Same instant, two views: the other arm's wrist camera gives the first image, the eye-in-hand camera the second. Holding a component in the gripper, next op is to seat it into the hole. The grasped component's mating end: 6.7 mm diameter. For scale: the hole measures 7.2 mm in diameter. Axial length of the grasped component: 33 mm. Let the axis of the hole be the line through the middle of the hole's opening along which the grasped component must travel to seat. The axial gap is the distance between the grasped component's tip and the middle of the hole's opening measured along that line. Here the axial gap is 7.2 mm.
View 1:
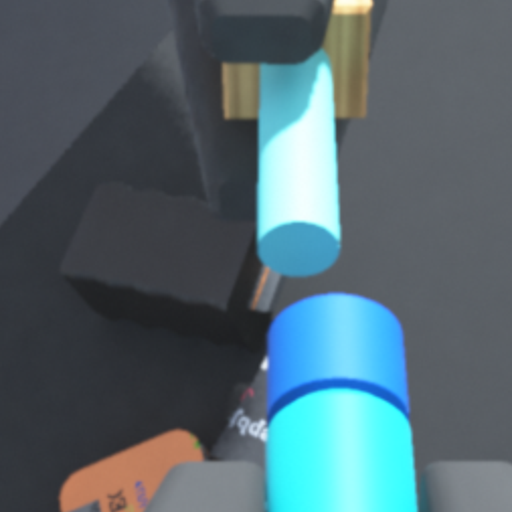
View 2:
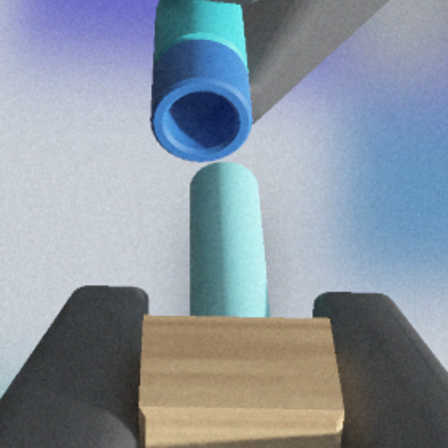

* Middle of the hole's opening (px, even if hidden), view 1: [334, 335]
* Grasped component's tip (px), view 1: [298, 249]
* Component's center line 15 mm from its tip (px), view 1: [296, 126]
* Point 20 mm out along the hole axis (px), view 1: [328, 159]
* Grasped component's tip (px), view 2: [223, 189]
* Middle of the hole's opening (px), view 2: [201, 123]
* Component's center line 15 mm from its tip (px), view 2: [229, 300]
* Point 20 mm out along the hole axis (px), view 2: [204, 256]
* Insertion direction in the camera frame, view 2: [0.02, -0.45, 0.89]
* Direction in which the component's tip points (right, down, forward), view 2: [0.03, -0.46, 0.89]
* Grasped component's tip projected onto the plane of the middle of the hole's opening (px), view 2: [221, 145]
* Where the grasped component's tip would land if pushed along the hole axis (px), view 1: [299, 317]

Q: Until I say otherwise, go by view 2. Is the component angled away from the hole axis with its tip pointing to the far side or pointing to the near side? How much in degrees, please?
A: Near side, 0.4°

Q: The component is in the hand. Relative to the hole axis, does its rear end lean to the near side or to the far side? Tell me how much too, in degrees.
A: Far side, 0.4°

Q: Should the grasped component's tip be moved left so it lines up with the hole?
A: Yes

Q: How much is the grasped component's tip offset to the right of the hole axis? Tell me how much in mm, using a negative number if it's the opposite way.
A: 2

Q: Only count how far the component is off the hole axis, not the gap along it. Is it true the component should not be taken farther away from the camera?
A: Yes

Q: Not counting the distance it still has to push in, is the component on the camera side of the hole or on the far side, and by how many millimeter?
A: On the far side, 3 mm.

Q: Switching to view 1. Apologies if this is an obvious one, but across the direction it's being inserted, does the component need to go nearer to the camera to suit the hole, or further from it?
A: further

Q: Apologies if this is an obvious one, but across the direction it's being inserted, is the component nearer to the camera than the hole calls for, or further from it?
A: nearer
